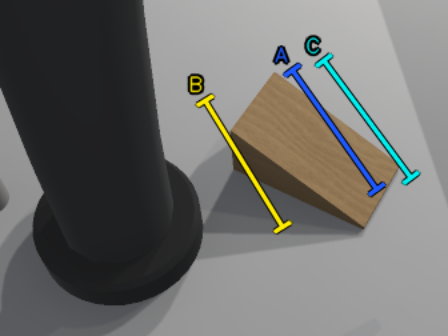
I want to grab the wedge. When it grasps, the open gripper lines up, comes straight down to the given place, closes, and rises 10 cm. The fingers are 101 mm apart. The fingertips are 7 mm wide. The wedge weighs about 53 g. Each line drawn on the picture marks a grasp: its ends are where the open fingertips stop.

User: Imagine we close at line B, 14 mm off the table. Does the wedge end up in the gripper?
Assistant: No.
